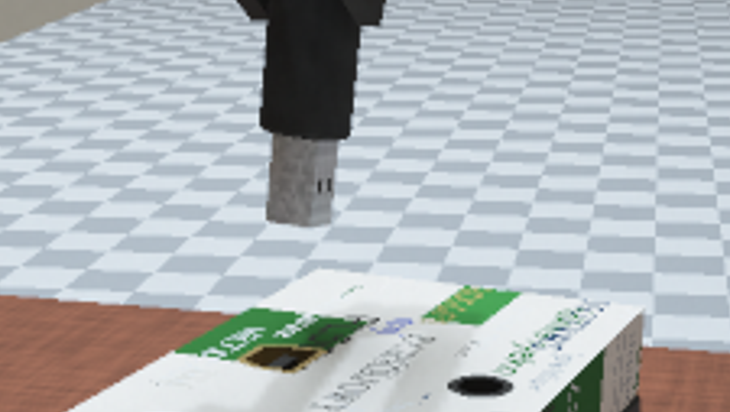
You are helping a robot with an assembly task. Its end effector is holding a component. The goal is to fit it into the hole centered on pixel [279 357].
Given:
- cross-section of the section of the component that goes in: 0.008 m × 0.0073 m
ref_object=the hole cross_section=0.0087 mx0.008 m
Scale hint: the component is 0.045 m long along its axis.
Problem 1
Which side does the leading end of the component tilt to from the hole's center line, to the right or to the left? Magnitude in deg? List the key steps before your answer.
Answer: Leading end at (296, 223)
20 mm back along its center line: (310, 72)
If it were straight, that would be at (292, 73)
The difference has a component of 18.4 px to the right
At about 7.35 px/mm, that's 18.4 / 7.35 = 2.5 mm
Its back end leans asin(2.5 / 20) = 7° that way, so its leading end points to the left
Answer: 7° left
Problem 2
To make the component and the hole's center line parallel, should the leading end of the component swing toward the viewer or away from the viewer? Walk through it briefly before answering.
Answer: If it were straight, the component would be seen about 76° from end-on
It's seen about 82° from end-on
Its back end leans 82 - 76 = 6° away from the viewer, so its leading end points toward the viewer
Answer: away
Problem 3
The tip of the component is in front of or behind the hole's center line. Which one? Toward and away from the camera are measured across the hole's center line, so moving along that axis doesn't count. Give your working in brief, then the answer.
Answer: Leading end at (296, 223), hole at (279, 357)
Gap along the axis ≈ 15.0 mm
Pushed straight in, it lands at (300, 326)
Its miss has a component of 30.4 px away from the viewer
Scale that way ≈ 2.18 px/mm
Offset = 30.4 / 2.18 = 13.9 mm
Answer: behind
